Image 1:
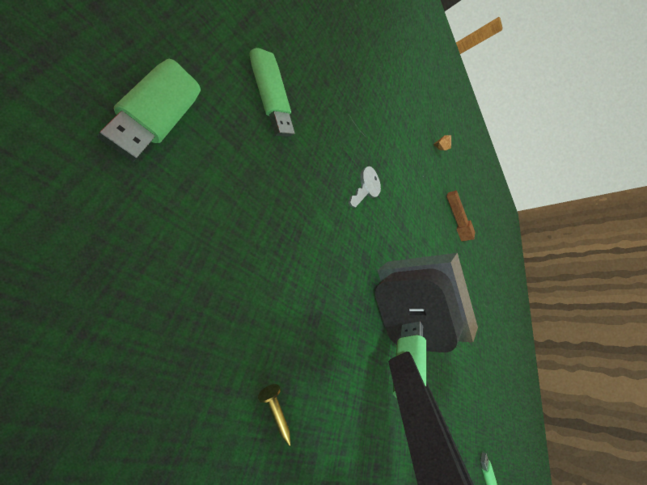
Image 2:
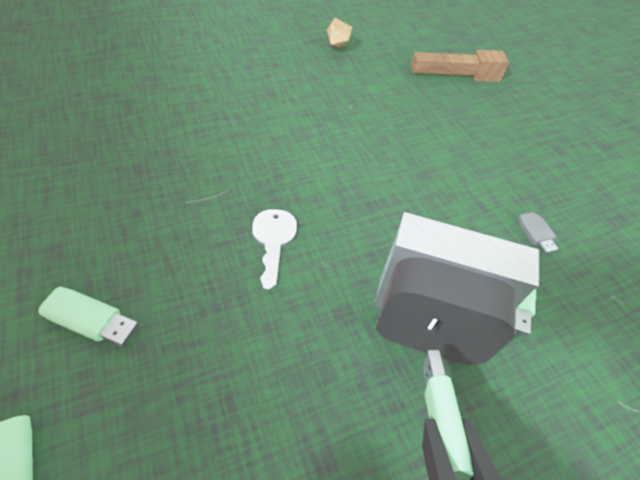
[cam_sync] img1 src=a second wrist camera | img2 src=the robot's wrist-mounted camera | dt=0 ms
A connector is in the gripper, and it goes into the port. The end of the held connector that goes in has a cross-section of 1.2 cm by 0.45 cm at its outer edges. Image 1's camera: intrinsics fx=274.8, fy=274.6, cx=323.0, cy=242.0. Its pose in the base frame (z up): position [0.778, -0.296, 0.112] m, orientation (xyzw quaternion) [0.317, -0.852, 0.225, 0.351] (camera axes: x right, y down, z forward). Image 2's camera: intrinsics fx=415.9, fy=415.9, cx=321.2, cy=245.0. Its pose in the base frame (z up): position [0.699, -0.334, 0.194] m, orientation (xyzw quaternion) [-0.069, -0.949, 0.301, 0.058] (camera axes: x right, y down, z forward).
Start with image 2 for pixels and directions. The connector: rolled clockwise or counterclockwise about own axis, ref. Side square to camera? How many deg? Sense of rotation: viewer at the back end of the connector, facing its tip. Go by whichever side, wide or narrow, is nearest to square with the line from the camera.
17° clockwise
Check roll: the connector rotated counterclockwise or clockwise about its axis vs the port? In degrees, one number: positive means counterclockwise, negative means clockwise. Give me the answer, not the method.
6
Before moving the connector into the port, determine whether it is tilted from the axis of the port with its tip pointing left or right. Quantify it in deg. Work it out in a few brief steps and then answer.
Tip at [431, 358]
30 mm back along its center line: [447, 433]
If it were straight, that would be at [418, 434]
The difference has a component of 28.3 px right
At about 2.98 px/mm, that's 28.3 / 2.98 = 9.5 mm
Its back end leans asin(9.5 / 30) = 18° that way, so its tip points left
So: 18° left
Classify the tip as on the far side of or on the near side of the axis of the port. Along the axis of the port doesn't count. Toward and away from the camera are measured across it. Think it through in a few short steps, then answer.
Image 2: tip at [431, 358], port at [434, 326]
Image 1: tip at [412, 325], port at [416, 312]
Let g be the gap along the axis, d the offset away from image 2's camera, and s the offset to the right in image 2
s ≈ 0.8 mm
In image 2 it looks 12.9 mm out along the axis: 0.88 g + 0.48 d = 12.9
In image 1 it looks 2.4 mm across the axis (right is positive): -0.57 d + 0.82 s = 2.4
Solving: g = 16.3 mm, d = -3.1 mm
So: near side
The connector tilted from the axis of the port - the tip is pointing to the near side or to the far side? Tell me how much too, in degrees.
9° to the far side
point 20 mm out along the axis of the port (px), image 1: [405, 328]
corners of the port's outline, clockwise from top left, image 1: [406, 308], [424, 308], [426, 315], [408, 315]
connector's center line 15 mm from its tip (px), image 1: [411, 345]
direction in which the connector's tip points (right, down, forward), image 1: [0.30, -0.51, 0.80]
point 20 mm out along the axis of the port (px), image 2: [427, 369]
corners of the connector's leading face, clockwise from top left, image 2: [427, 350], [439, 350], [433, 366], [423, 366]
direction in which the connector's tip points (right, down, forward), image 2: [0.00, -0.67, 0.74]
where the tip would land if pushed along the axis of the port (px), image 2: [436, 323]
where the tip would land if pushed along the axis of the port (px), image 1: [420, 312]
